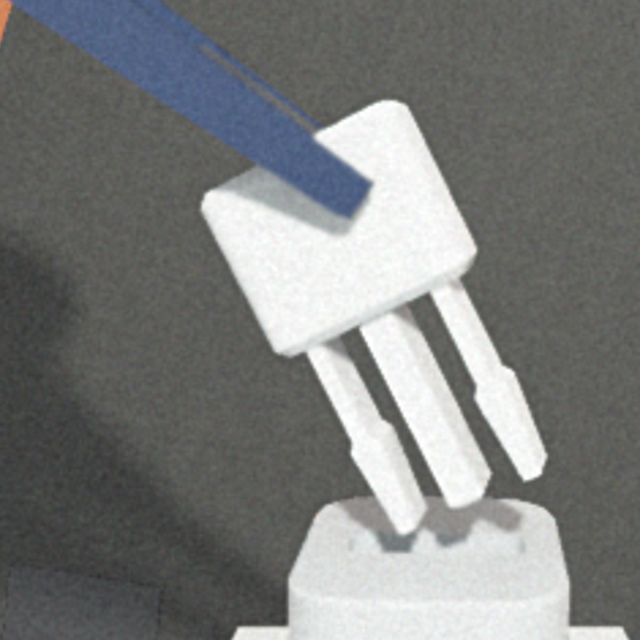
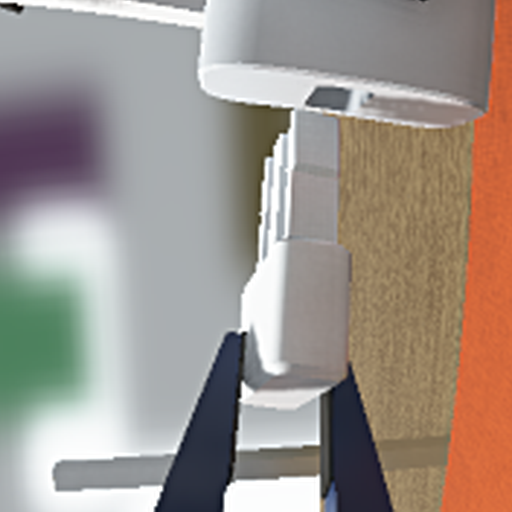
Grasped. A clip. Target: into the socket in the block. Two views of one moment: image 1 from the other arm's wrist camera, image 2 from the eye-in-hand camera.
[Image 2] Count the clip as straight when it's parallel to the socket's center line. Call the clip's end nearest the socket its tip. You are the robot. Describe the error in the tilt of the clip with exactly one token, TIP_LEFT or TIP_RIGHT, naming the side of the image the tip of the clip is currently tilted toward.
TIP_LEFT
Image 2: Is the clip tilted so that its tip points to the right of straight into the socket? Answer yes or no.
no
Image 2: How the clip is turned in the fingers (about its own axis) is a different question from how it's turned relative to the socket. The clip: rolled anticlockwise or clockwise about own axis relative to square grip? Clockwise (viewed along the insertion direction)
Clockwise
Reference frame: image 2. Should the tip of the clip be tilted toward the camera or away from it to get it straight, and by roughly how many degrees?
Toward the camera, 27°
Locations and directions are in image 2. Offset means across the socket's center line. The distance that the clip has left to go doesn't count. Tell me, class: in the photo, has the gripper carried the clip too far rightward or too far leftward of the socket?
It has carried it too far leftward.
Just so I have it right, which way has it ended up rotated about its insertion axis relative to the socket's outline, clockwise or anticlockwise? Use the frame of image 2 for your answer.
Clockwise
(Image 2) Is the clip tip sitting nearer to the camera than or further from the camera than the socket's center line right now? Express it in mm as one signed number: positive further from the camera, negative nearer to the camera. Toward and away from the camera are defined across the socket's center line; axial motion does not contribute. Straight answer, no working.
+3.0
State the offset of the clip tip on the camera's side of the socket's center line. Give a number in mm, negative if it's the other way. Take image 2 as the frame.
-3.0
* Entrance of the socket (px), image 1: (437, 543)
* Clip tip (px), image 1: (473, 494)
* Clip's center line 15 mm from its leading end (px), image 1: (403, 354)
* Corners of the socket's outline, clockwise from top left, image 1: (352, 531), (523, 534), (526, 555), (346, 552)
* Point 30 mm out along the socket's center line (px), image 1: (440, 239)
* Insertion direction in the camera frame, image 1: [-0.01, 0.98, 0.20]
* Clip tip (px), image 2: (300, 141)
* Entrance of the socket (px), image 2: (336, 99)
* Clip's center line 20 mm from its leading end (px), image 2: (294, 270)
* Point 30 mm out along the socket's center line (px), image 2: (311, 314)
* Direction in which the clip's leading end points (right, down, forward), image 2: [0.09, -0.98, 0.20]
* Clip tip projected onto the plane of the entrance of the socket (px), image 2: (305, 100)
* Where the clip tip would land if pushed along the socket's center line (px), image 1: (472, 555)
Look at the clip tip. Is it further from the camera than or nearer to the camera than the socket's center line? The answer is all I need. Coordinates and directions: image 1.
Nearer
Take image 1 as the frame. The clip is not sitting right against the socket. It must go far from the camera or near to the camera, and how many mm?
Far from the camera, by 3.9 mm.
